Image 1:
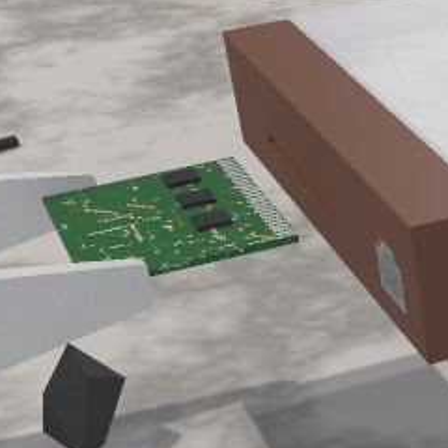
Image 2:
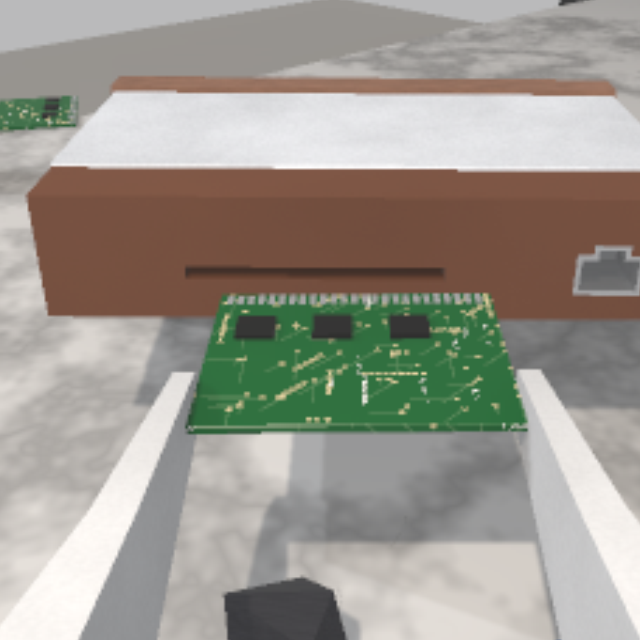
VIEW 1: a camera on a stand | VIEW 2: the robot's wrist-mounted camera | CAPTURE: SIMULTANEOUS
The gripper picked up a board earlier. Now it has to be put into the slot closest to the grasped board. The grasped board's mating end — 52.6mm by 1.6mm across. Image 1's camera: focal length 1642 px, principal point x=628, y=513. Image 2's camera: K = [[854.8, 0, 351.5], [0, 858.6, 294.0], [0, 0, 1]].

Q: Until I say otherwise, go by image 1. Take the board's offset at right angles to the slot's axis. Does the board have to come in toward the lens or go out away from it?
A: out
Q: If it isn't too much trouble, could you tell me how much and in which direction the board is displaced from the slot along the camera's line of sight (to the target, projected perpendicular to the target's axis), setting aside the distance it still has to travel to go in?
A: 8 mm toward the camera
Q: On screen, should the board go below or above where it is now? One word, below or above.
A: above
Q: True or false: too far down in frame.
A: True
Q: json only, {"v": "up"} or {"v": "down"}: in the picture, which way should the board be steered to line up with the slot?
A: {"v": "up"}
